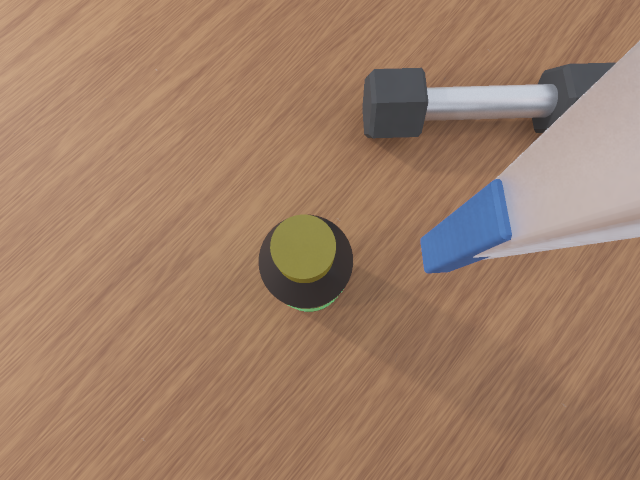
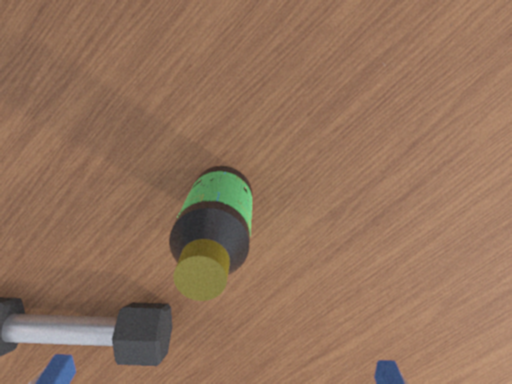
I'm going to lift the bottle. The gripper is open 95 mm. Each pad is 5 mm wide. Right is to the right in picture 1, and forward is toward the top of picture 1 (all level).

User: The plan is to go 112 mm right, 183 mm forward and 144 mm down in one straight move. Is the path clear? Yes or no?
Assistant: Yes
